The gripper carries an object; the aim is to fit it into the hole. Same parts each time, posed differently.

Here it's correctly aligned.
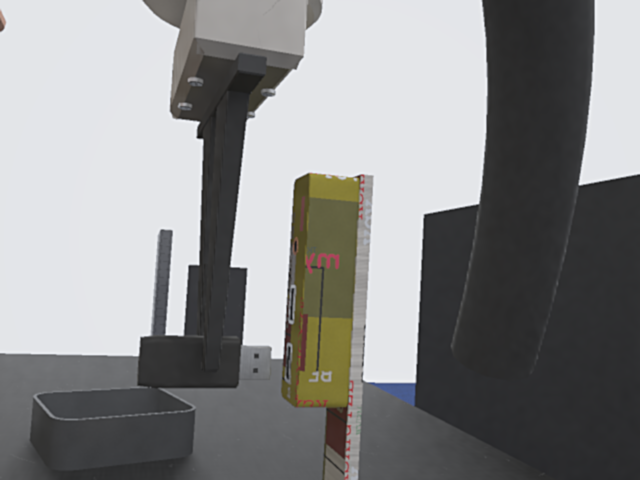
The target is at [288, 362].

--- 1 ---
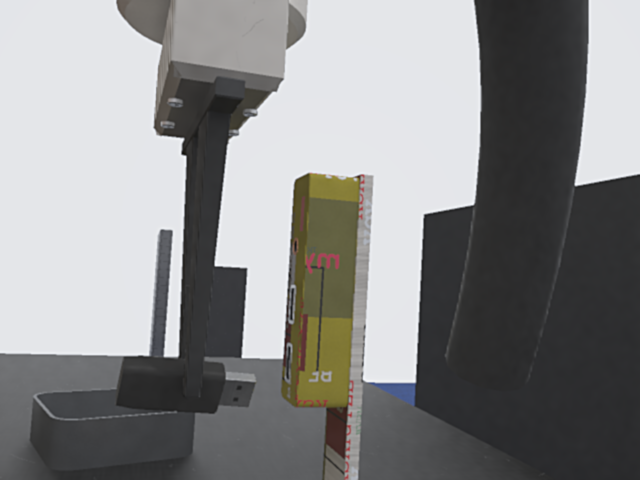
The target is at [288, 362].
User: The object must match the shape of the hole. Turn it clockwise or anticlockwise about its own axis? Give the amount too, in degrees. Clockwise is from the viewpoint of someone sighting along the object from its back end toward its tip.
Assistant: 27.3° anticlockwise

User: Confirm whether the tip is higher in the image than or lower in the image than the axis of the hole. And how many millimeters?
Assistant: 10.3 mm lower
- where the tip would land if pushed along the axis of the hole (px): [286, 390]
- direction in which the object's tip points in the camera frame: [0.92, 0.16, 0.35]

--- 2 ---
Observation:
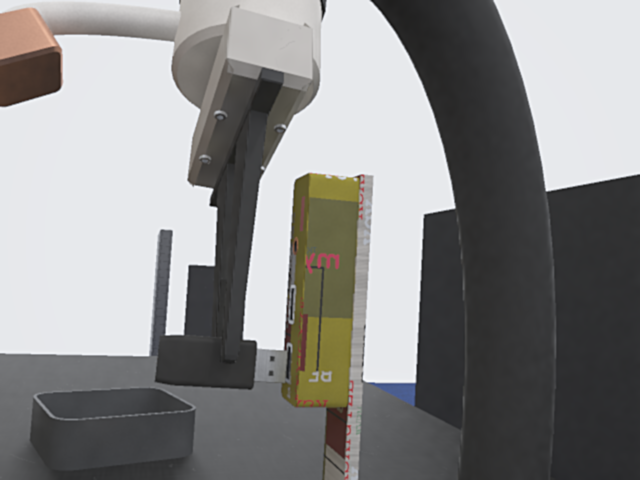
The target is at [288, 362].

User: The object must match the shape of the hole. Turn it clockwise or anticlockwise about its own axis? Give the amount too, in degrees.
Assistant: 5.9° clockwise

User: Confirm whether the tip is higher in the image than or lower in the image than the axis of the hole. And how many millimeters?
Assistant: 1.5 mm lower
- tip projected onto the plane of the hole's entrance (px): [288, 366]
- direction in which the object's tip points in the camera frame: [0.96, 0.11, 0.24]

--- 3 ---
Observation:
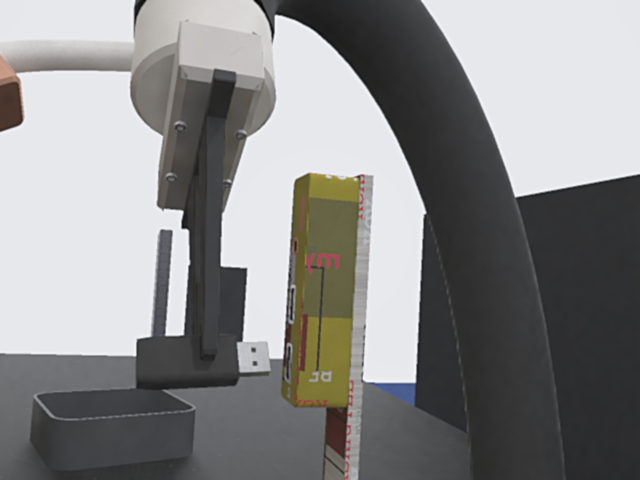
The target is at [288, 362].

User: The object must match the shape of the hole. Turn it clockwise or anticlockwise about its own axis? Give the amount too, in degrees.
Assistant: 31.9° clockwise

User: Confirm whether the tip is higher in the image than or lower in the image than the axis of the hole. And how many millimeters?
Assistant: 1.5 mm higher
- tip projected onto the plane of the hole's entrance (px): [289, 358]
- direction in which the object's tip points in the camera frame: [0.95, 0.02, 0.31]
